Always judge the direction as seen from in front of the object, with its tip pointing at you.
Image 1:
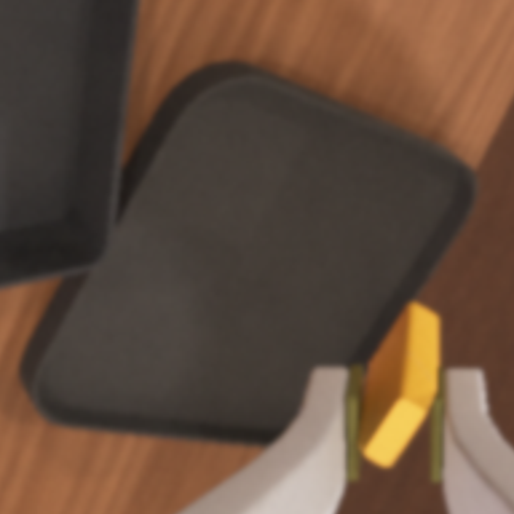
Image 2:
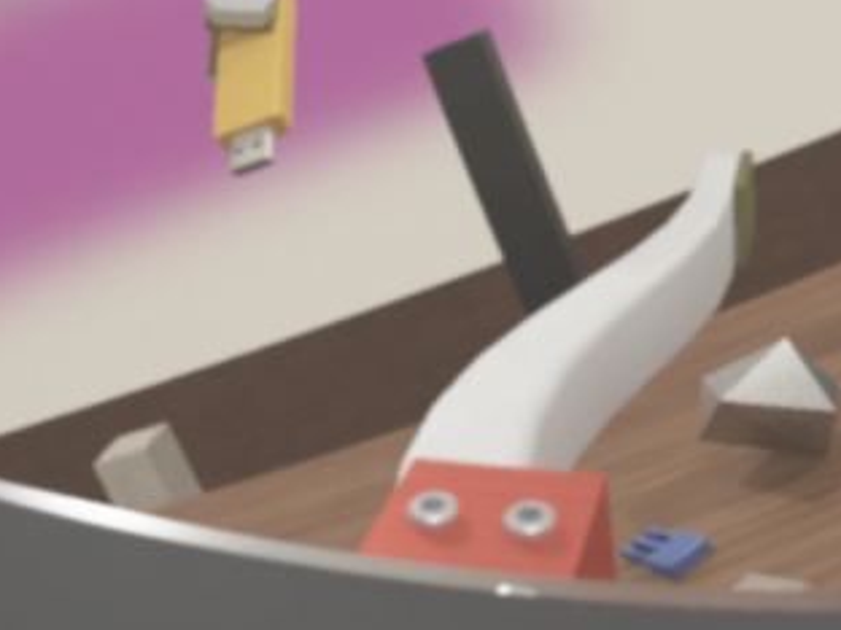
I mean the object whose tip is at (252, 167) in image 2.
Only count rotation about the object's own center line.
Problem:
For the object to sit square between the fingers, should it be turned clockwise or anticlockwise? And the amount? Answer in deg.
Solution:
31.3 deg clockwise
